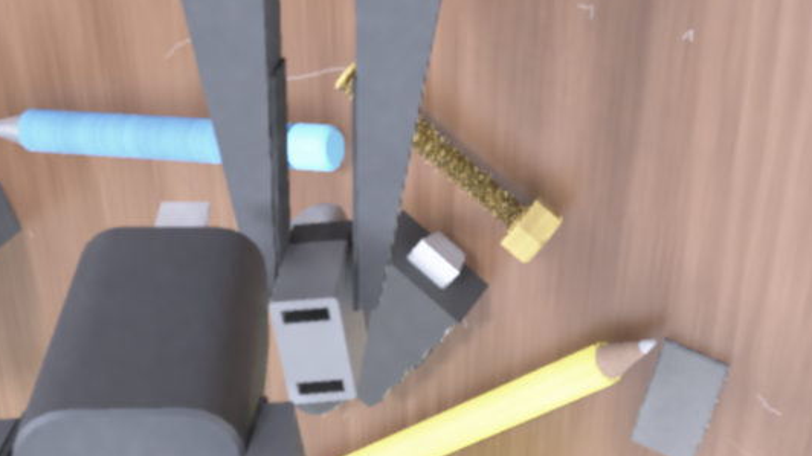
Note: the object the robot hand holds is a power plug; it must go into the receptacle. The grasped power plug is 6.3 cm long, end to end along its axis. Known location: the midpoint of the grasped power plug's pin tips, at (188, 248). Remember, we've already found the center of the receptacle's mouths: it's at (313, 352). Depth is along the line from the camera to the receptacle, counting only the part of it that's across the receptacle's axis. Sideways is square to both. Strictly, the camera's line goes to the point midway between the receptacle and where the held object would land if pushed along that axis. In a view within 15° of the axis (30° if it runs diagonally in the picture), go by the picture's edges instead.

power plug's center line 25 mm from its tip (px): (170, 333)
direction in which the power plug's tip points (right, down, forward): [-0.15, -0.49, 0.86]
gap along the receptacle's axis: 6.3 mm
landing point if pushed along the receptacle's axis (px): (197, 227)
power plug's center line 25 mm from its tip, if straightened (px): (150, 344)
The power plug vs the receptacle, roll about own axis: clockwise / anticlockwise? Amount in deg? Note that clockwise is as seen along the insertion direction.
8 deg clockwise
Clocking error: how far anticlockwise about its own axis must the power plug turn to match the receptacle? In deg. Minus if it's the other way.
8
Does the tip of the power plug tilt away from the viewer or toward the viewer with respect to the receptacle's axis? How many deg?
5 deg away
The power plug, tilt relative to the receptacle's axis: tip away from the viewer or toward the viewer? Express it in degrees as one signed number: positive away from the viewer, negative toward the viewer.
5
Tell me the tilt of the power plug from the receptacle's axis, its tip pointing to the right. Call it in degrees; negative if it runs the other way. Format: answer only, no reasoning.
-5
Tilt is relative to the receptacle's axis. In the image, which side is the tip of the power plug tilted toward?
Left
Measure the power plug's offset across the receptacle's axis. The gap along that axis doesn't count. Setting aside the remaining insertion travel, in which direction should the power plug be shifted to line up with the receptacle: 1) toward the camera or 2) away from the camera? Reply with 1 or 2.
2
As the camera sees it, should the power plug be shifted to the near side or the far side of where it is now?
the far side
